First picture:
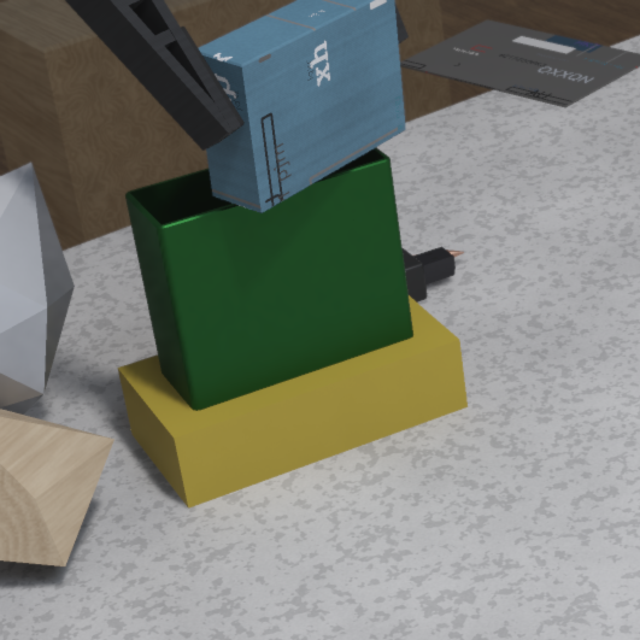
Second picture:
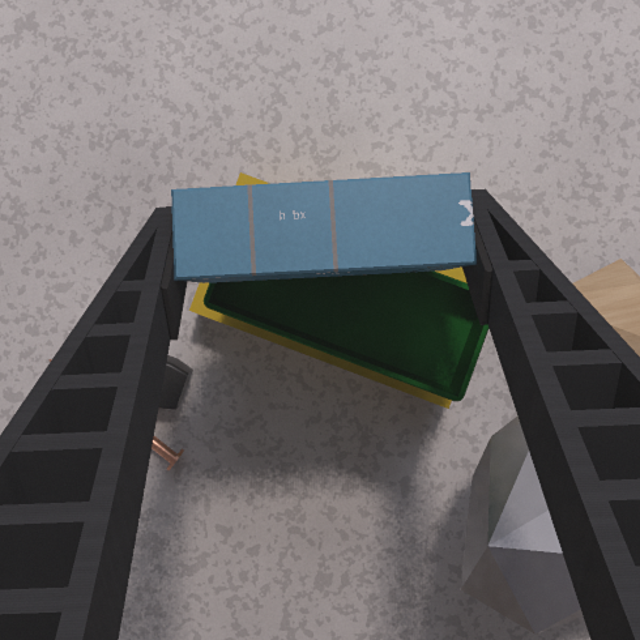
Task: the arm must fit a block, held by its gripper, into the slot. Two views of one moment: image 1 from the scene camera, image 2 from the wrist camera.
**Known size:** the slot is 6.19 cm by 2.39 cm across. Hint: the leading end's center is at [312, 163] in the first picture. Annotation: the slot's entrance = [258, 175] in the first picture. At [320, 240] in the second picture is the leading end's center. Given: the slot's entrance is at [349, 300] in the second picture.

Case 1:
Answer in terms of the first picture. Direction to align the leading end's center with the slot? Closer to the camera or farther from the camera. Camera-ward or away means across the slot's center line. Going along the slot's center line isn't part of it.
Farther
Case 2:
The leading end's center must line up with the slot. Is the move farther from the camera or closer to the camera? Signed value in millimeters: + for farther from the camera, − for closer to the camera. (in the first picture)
6.5
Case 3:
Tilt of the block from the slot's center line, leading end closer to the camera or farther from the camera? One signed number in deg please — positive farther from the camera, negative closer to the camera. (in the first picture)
3
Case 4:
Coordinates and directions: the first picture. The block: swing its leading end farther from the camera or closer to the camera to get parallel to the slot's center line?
Closer
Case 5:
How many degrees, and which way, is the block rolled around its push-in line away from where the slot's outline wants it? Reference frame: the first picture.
23° counterclockwise.
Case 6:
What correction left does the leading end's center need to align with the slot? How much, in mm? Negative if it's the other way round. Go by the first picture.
14.1
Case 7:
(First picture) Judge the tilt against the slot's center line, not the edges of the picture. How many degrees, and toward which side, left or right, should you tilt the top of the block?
2 degrees, left
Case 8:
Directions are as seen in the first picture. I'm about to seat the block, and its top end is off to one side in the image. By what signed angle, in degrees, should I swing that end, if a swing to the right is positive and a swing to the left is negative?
-2°
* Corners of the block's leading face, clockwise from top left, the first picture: [215, 197], [358, 117], [403, 131], [261, 213]
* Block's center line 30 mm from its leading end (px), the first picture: [299, 55]
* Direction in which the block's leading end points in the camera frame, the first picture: [0.03, 0.85, 0.52]
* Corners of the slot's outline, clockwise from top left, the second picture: [243, 207], [493, 299], [458, 396], [208, 302]
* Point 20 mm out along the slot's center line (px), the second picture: [353, 307]
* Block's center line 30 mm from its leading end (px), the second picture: [321, 230]
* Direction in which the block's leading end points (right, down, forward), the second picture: [0.05, 0.10, 0.99]
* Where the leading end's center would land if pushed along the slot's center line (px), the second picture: [320, 240]
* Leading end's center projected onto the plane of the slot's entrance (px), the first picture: [314, 177]
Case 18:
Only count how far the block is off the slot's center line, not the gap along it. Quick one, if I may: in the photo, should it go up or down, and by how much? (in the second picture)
Down, 14.0 mm
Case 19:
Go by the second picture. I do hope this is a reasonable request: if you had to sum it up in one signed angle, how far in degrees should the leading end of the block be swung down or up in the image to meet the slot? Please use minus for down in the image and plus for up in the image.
+3°
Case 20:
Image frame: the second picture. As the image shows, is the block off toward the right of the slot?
No
